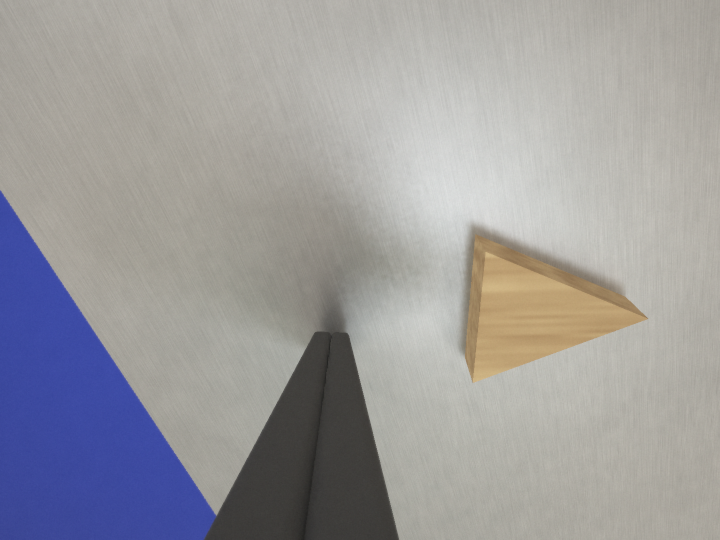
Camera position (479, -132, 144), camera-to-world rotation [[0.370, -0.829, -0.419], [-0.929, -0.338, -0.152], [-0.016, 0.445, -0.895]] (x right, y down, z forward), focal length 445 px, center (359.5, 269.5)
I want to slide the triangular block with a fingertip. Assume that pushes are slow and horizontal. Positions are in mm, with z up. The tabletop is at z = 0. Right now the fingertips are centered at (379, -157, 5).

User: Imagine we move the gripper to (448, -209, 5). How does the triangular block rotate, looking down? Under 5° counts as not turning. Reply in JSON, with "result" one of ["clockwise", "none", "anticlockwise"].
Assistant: {"result": "clockwise"}
